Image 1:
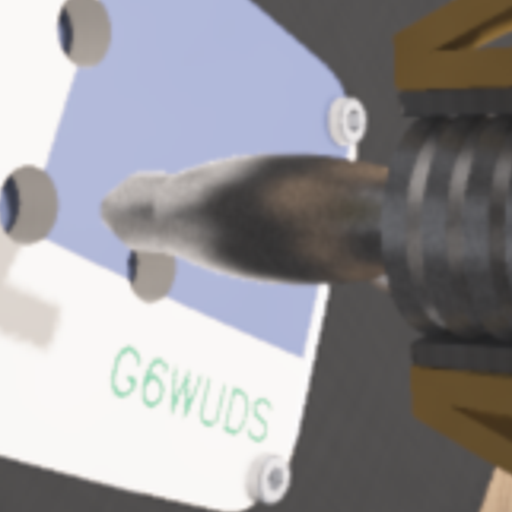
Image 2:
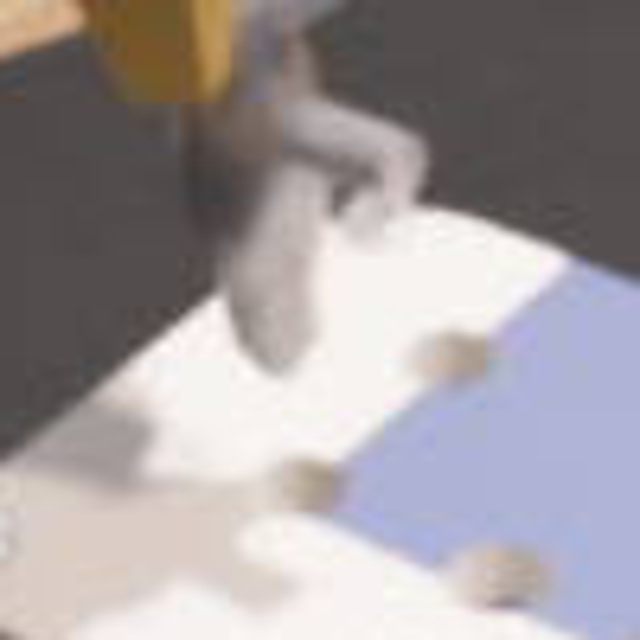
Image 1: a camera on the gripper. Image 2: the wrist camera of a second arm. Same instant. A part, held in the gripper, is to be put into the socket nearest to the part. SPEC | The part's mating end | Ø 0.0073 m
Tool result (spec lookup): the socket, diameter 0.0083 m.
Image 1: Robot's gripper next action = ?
It's lined up and straight, so guide it straight in.
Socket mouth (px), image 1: (28, 205)
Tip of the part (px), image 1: (111, 210)
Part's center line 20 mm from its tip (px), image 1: (284, 218)
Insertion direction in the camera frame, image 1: [-0.87, 0.06, 0.50]
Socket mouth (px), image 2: (296, 486)
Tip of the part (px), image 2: (280, 369)
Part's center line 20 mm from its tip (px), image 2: (252, 151)
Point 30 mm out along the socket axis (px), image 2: (255, 174)
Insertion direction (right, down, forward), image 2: [0.02, 0.76, 0.65]
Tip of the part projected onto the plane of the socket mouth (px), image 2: (296, 486)
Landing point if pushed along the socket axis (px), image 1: (28, 205)
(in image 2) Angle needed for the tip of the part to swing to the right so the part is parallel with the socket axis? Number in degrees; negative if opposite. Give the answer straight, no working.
0.0
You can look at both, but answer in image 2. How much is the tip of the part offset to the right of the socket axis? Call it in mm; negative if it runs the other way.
0.0
